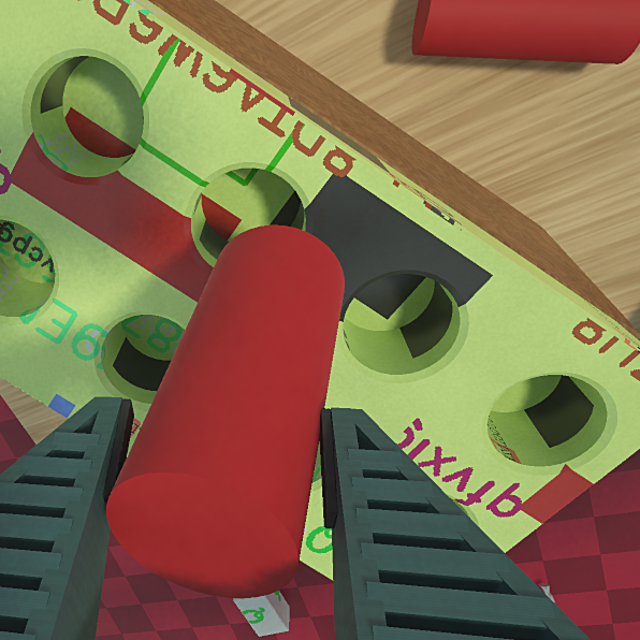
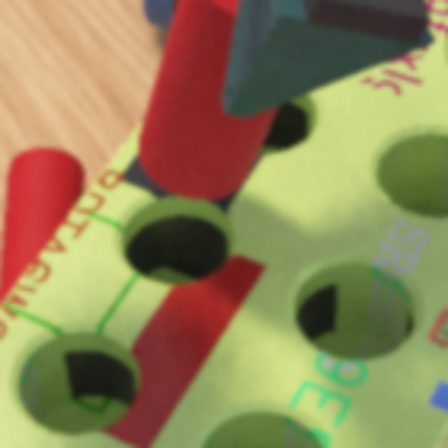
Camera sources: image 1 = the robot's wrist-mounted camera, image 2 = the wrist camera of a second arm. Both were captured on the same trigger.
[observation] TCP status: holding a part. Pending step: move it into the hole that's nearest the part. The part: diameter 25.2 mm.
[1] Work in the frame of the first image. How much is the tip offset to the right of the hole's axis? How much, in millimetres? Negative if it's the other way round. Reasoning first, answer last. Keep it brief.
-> Tip at [277, 282], hole at [247, 226]
Gap along the axis ≈ 19.8 mm
Pushed straight in, it lands at [276, 250]
Its miss has a component of 30.0 px to the right
Scale that way ≈ 4.57 px/mm
Offset = 30.0 / 4.57 = 6.6 mm
Answer: 6.6

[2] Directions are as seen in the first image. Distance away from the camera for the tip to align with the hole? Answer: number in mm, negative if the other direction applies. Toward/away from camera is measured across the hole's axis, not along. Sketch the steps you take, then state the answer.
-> The first image: tip at [277, 282], hole at [247, 226]
The second image: tip at [195, 150], hole at [177, 235]
Let g be the gap along the axis, d the offset away from the first image's camera, and s the offset to the right in the first image
s ≈ 6.6 mm
In the first image it looks 10.1 mm out along the axis: 0.27 g + 0.96 d - 0.08 s = 10.1
In the second image it looks 17.8 mm out along the axis: 0.64 g + 0.02 d + 0.77 s = 17.8
Solving: g = 19.7 mm, d = 5.5 mm
Answer: -5.5

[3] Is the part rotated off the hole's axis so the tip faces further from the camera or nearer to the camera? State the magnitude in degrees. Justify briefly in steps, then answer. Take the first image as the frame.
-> If it were straight, the part would be seen about 21° from end-on
It's seen about 35° from end-on
Its tail end leans 35 - 21 = 14° further from the camera, so its tip points nearer to the camera
Answer: 14° nearer

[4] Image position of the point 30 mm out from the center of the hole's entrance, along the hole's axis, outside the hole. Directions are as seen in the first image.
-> [242, 272]

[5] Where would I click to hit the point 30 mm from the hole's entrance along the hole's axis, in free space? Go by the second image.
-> [169, 142]

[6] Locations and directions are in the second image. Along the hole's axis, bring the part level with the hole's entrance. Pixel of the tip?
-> [199, 210]

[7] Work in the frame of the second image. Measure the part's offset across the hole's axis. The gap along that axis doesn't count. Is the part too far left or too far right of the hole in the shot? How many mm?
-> Right, 5.2 mm

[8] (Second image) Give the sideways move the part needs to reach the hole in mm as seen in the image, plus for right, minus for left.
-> -5.2 mm

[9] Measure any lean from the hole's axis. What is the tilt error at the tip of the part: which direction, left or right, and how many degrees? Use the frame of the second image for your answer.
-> Left, 13°

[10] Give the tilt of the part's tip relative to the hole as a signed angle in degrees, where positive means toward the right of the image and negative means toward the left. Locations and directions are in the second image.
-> -13°
